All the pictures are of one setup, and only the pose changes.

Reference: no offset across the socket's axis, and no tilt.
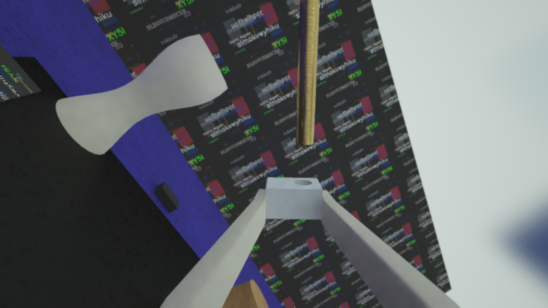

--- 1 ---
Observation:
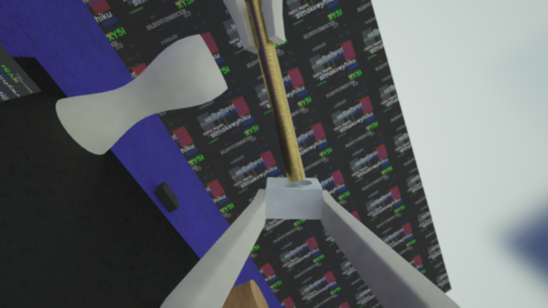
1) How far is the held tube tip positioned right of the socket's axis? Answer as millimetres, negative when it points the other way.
-3.8

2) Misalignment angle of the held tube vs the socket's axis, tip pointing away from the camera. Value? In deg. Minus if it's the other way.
-4.3

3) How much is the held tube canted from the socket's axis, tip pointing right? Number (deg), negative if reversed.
14.9

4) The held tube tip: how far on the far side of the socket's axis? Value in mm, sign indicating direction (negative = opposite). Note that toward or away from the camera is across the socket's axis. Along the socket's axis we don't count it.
-5.2

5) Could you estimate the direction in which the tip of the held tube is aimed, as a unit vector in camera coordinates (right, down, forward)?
[0.24, 0.97, 0.09]

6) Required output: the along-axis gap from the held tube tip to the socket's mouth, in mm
3.4 mm

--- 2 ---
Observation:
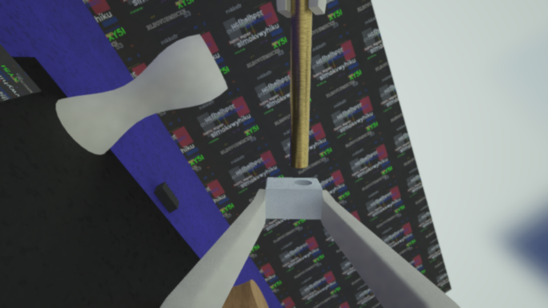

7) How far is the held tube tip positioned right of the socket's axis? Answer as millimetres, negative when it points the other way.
-2.8

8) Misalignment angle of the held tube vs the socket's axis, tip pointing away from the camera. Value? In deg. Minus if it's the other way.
5.0

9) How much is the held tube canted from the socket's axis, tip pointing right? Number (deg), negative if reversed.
0.8

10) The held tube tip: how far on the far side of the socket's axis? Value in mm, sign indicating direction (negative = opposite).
-7.5

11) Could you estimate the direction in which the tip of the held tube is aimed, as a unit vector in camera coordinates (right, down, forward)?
[0.01, 0.96, 0.28]

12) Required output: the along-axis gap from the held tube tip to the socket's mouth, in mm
12.4 mm

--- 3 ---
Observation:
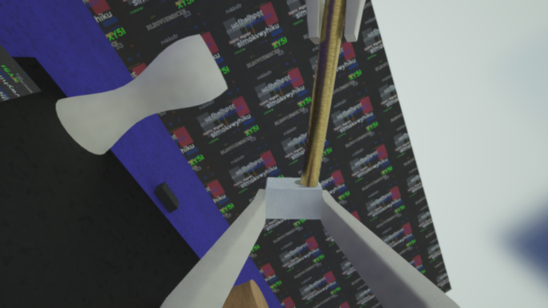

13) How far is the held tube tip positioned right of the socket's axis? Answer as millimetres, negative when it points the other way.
3.5

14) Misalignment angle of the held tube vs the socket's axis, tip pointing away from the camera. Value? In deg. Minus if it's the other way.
6.6

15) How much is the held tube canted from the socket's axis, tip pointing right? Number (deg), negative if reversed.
-5.5

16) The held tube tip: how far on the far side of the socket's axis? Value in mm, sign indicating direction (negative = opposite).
-3.6

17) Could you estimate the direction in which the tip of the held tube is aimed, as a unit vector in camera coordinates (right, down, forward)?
[-0.09, 0.94, 0.32]

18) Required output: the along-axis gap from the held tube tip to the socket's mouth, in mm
0.9 mm

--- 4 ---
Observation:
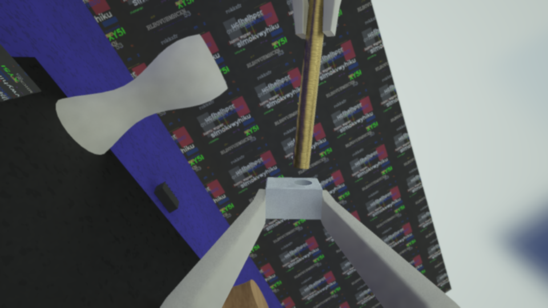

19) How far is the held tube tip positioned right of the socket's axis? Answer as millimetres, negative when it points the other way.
-1.9

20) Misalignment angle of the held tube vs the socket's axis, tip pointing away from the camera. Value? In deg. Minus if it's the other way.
-7.3

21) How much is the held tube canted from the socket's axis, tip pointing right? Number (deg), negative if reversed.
-4.1

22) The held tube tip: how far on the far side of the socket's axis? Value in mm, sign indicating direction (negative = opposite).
1.7

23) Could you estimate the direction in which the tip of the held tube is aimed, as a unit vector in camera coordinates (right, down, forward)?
[-0.10, 0.99, 0.08]

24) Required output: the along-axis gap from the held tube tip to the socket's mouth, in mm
8.9 mm

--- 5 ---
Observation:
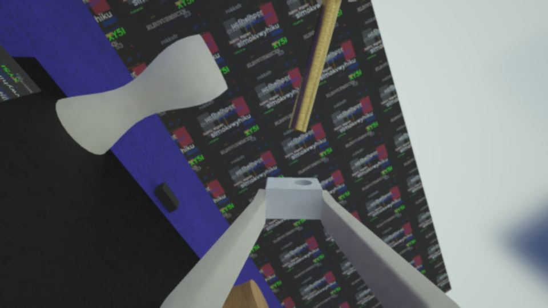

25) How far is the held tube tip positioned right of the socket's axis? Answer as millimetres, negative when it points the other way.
-4.7

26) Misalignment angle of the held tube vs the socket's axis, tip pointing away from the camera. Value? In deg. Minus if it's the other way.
-10.8

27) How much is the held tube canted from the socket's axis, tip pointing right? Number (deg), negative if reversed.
-13.2

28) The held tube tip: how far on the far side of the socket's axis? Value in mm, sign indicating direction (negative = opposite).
0.3

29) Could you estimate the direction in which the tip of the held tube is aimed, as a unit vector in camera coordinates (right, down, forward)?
[-0.26, 0.97, 0.03]

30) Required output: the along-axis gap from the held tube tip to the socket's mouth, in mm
31.4 mm

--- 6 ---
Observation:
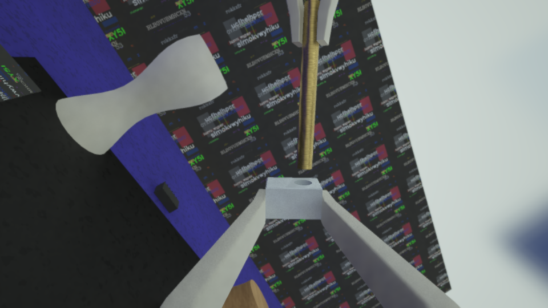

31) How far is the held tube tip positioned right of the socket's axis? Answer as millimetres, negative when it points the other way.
0.2

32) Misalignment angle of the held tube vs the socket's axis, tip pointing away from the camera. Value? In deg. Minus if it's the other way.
-5.0

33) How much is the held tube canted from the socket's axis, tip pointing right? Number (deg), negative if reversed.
-1.0

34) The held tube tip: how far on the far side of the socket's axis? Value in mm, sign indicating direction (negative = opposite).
13.4

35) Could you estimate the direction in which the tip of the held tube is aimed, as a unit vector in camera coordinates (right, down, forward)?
[-0.04, 0.99, 0.11]

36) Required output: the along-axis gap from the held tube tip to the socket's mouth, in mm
5.6 mm

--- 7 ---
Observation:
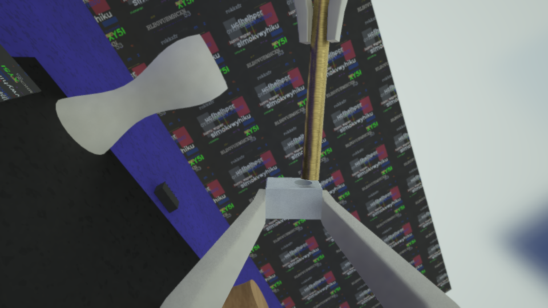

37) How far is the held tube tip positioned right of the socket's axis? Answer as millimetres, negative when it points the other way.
3.7

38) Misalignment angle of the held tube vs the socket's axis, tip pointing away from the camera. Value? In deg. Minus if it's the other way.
-9.8

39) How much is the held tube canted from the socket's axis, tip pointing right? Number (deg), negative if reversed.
-2.1

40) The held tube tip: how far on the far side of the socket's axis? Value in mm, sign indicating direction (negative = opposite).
-6.9

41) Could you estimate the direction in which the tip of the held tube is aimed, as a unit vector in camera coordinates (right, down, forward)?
[-0.07, 1.00, 0.03]

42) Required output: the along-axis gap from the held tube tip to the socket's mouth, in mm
4.3 mm
